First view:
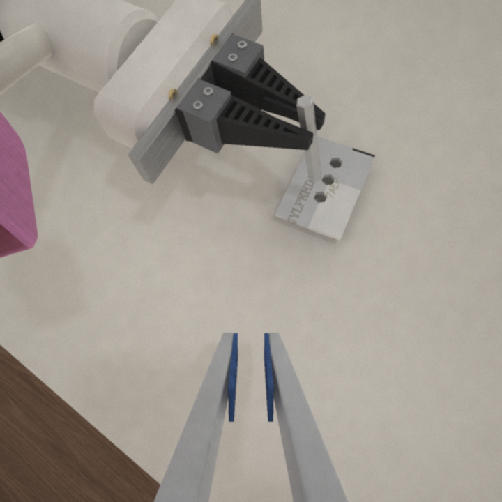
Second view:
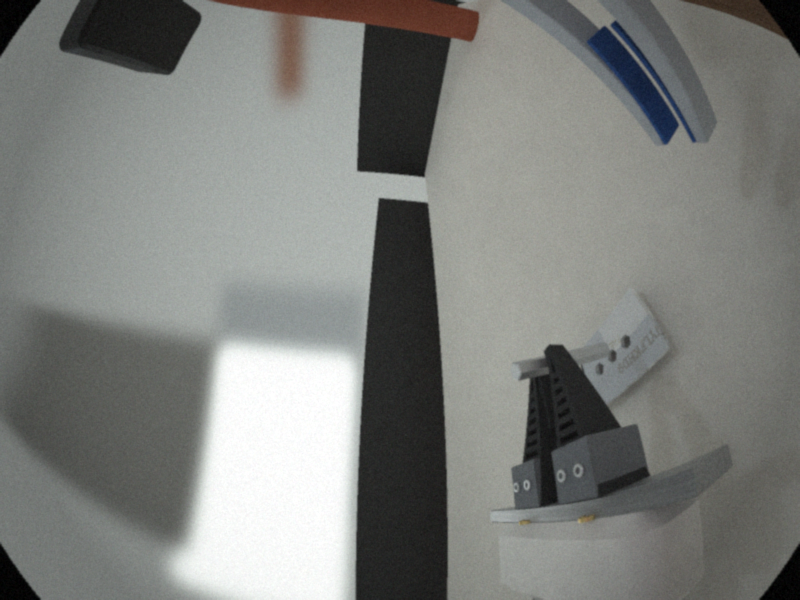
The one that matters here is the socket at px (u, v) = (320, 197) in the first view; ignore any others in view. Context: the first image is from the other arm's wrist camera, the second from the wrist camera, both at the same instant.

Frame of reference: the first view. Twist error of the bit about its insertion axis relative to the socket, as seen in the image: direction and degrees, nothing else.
counterclockwise 19.1°
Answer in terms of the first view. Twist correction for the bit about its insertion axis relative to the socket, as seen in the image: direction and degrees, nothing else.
clockwise 19.1°
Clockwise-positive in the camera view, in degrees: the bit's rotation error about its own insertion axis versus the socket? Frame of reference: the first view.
-19.1°
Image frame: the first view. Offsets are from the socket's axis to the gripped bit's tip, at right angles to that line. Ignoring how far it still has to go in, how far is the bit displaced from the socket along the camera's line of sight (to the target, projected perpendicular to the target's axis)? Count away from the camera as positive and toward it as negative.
+1 mm
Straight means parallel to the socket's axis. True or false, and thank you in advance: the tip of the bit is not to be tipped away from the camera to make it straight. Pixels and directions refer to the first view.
False
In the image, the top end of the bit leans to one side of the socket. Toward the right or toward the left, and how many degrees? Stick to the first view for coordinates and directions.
Toward the left, 9.5°
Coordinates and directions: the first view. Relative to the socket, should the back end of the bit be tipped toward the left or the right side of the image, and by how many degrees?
Toward the right side, 9.5 degrees
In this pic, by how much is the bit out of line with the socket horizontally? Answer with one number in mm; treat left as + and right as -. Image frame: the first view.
+4 mm
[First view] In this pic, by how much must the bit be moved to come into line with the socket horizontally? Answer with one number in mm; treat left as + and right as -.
-4 mm
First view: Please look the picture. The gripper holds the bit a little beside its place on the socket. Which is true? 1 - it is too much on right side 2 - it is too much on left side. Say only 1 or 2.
2
